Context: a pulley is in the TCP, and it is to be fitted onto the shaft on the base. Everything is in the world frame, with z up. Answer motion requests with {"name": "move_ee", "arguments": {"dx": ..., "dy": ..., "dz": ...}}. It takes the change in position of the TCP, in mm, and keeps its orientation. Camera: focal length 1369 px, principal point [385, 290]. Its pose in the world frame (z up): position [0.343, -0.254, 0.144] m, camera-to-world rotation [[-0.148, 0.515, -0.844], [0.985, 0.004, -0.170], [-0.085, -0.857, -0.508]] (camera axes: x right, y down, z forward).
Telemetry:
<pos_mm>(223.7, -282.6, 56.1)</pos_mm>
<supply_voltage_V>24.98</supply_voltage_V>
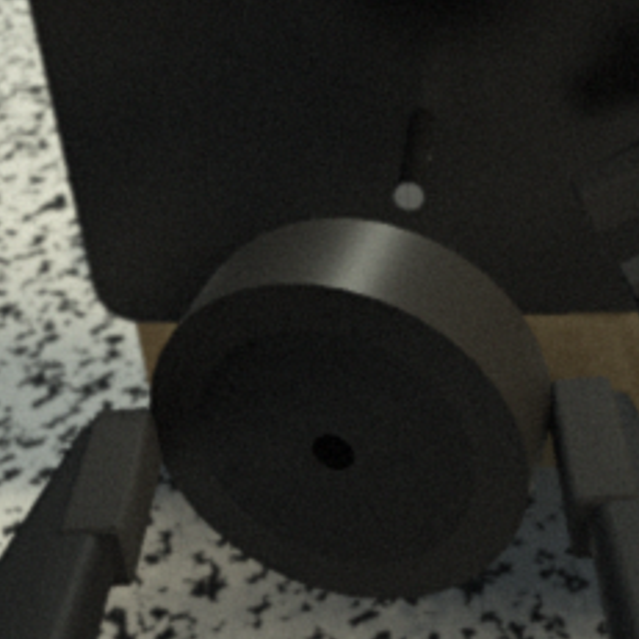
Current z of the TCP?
56.1 mm
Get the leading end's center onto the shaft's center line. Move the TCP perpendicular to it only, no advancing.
{"name": "move_ee", "arguments": {"dx": 0.0, "dy": 0.1, "dz": -3.0}}
